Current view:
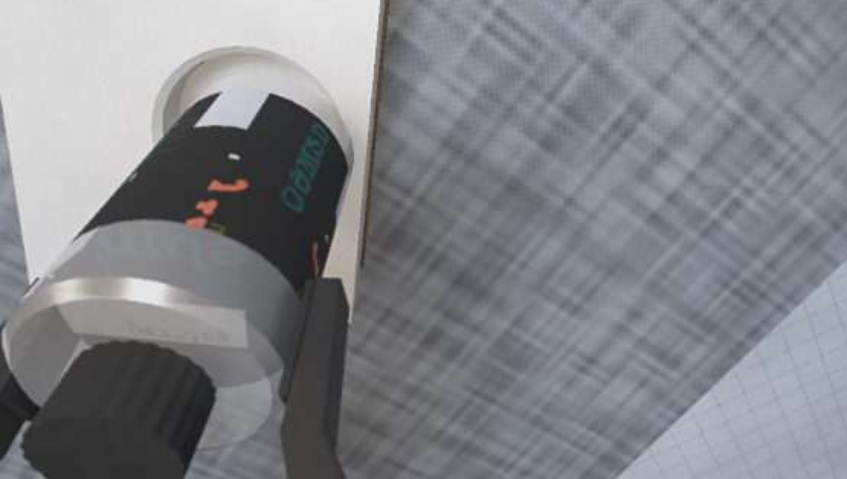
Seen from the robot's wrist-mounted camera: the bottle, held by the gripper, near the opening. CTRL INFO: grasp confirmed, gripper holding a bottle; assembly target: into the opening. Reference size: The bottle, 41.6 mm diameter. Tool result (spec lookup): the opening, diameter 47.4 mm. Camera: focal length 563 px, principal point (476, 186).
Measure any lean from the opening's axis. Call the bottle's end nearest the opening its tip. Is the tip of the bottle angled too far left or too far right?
Too far right
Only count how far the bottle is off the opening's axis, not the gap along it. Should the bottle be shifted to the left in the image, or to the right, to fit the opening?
It should be shifted to the left.
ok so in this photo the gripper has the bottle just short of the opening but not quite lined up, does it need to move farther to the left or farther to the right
farther to the left
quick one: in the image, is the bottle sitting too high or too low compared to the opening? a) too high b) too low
a
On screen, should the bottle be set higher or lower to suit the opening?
lower
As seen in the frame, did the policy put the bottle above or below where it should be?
Above
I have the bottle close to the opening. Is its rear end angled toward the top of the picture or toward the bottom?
Bottom
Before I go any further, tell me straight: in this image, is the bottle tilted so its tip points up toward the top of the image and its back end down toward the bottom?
Yes
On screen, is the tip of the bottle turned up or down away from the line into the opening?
up
